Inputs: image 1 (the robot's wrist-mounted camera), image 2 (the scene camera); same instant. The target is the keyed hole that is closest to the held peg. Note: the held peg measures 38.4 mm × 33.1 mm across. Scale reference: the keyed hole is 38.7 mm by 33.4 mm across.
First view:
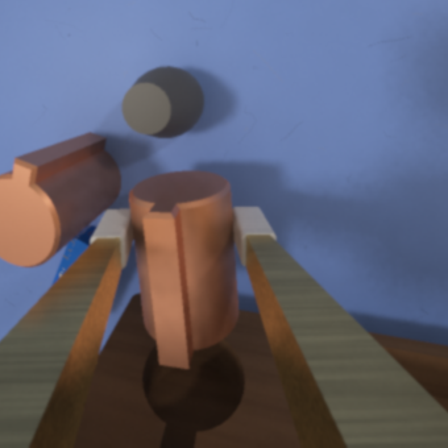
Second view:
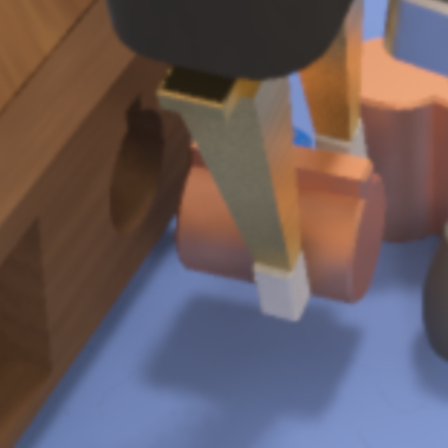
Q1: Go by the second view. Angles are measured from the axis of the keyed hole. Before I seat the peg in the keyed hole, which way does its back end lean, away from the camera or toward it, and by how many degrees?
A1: Away from the camera, by 4 degrees.

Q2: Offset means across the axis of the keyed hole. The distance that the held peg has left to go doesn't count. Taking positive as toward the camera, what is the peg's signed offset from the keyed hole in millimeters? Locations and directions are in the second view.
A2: -7.4 mm

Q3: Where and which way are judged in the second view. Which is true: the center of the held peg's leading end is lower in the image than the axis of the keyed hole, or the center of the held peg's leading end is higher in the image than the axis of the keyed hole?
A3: lower

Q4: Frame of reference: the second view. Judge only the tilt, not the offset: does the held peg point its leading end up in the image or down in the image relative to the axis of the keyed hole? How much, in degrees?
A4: down, 3°

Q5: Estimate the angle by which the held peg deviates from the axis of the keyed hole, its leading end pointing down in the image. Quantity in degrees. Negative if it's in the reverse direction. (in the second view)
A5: +3

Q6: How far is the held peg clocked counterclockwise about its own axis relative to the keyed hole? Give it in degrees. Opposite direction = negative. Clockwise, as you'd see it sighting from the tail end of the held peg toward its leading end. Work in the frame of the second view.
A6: 0
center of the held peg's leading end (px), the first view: (191, 311)
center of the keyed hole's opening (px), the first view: (193, 371)
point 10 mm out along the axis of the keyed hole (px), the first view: (193, 345)
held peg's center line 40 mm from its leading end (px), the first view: (181, 203)
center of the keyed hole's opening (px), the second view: (137, 171)
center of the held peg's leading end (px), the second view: (195, 204)
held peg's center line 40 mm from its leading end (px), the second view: (344, 234)
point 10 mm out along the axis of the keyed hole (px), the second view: (172, 179)
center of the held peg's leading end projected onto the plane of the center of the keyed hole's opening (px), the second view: (143, 191)
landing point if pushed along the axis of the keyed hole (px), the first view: (191, 347)

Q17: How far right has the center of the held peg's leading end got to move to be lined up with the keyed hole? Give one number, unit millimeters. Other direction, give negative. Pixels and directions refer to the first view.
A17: +0.5

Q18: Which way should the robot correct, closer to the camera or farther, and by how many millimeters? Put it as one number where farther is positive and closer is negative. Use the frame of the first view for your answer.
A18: -8.8 mm

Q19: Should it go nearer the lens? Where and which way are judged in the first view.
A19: Yes
